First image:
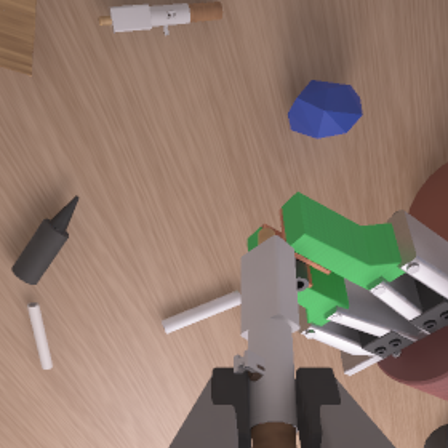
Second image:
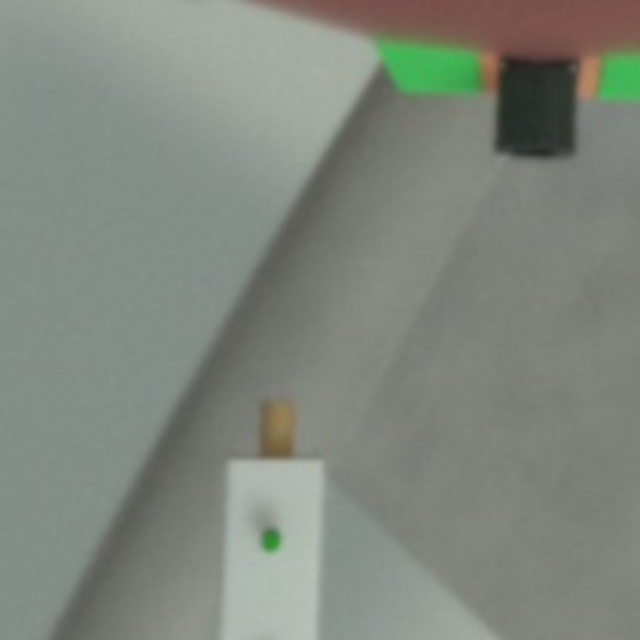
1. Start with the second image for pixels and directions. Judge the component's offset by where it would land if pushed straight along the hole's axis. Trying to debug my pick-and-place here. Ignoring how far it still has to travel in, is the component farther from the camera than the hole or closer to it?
Farther
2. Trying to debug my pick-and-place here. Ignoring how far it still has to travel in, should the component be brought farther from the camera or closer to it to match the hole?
Closer
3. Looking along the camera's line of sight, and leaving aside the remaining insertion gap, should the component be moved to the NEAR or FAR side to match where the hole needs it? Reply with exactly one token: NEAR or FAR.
NEAR
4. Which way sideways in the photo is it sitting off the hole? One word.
left
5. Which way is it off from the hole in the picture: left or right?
Left
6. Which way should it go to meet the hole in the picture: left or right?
Right
